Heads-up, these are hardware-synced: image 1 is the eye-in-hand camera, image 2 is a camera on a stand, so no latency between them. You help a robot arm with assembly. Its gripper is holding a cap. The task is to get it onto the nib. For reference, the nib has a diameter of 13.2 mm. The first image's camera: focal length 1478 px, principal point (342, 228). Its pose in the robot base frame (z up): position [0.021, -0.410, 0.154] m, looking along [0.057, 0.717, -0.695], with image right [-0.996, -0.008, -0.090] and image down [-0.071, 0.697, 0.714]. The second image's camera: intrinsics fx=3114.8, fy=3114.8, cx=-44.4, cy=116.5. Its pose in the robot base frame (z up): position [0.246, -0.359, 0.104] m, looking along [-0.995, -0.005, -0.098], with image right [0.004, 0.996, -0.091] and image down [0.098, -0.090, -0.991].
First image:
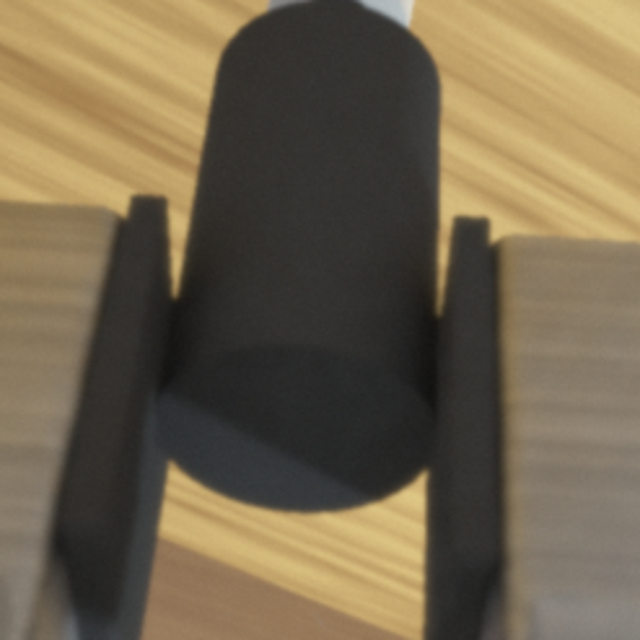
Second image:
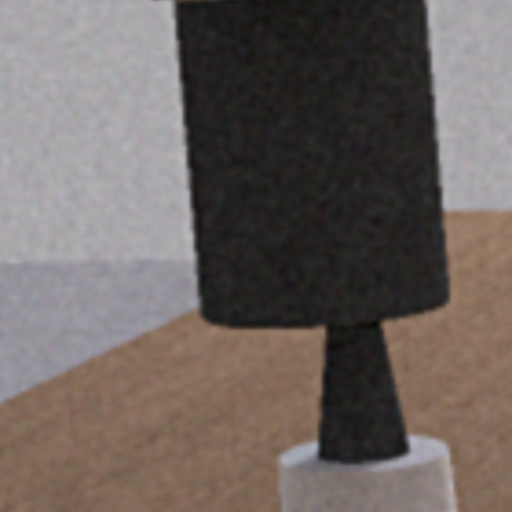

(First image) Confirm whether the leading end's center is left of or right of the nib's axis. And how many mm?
right, 0.1 mm
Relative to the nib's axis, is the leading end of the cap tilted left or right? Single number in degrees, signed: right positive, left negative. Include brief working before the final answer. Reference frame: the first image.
Leading end at (328, 88)
30 mm back along its center line: (299, 397)
If it were straight, that would be at (282, 396)
The difference has a component of 17.2 px right
At about 15.85 px/mm, that's 17.2 / 15.85 = 1.1 mm
Its back end leans asin(1.1 / 30) = 2° that way, so its leading end points left
Answer: -2
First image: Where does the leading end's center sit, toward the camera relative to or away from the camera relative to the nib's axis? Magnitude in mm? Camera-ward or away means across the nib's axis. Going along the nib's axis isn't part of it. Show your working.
The first image: leading end at (328, 88), nib at (325, 97)
The second image: leading end at (325, 310), nib at (353, 324)
Let g be the gap along the axis, d the offset away from the first image's camera, and s the offset to the right in the first image
s ≈ 0.1 mm
In the first image it looks -0.7 mm out along the axis: 0.66 g + 0.75 d = -0.7
In the second image it looks 1.1 mm out along the axis: 0.98 g + 0.17 s = 1.1
Solving: g = 1.1 mm, d = -1.9 mm
Answer: toward, 1.9 mm
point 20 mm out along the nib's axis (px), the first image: (297, 285)
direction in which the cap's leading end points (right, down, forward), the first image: [0.05, -0.72, 0.70]
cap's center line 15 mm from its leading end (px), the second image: (307, 98)
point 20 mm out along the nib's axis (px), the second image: (331, 41)
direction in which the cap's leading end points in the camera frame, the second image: [0.09, 0.99, 0.06]
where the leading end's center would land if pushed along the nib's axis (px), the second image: (326, 326)
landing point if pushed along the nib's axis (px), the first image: (329, 79)
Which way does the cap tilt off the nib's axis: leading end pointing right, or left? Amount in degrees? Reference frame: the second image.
0°
